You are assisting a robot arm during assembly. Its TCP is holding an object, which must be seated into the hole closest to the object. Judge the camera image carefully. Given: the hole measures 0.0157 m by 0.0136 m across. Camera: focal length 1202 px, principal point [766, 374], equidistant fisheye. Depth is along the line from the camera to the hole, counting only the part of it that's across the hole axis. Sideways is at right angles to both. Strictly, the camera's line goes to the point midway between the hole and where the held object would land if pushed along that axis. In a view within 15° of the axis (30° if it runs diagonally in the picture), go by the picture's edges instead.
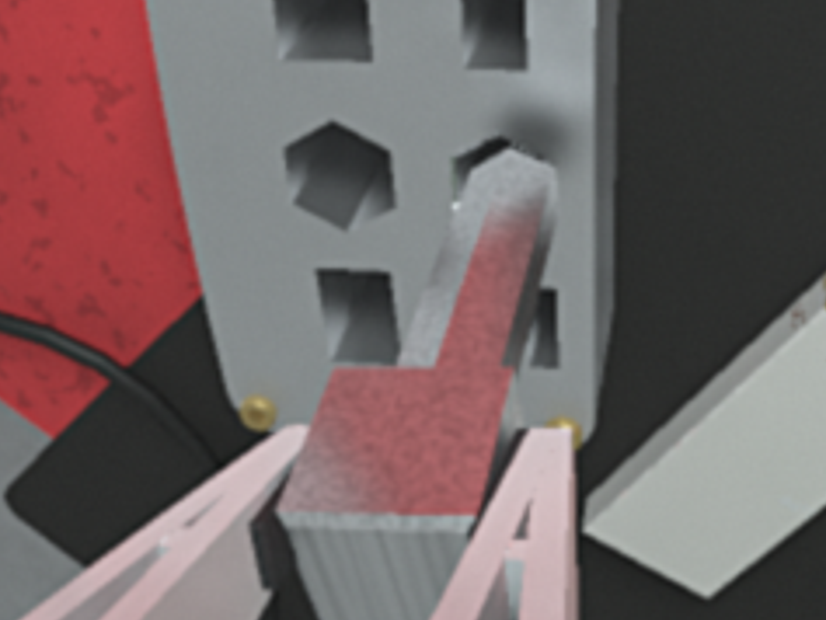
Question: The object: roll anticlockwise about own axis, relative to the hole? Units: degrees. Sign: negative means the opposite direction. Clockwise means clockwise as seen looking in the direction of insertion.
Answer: +5
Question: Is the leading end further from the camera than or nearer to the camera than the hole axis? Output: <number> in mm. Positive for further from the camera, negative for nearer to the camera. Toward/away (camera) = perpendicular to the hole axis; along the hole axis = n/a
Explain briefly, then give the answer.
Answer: Leading end at [516, 189], hole at [500, 184]
Gap along the axis ≈ 7.3 mm
Pushed straight in, it lands at [524, 163]
Its miss has a component of 27.5 px nearer to the camera
Scale that way ≈ 5.81 px/mm
Offset = 27.5 / 5.81 = 4.7 mm
Answer: -4.7
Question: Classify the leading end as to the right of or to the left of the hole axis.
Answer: Right
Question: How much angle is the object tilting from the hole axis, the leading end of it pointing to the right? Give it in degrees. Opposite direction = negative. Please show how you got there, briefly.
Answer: Leading end at [516, 189]
50 mm back along its center line: [440, 430]
If it were straight, that would be at [440, 430]
The difference has a component of 0.0 px to the right
At about 9.23 px/mm, that's 0.0 / 9.23 = 0.0 mm
Its rear end leans asin(0.0 / 50) = 0° that way
Answer: 0
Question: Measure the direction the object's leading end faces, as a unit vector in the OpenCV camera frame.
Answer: [0.00, -0.64, 0.77]
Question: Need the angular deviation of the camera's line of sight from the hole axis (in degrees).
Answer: 33
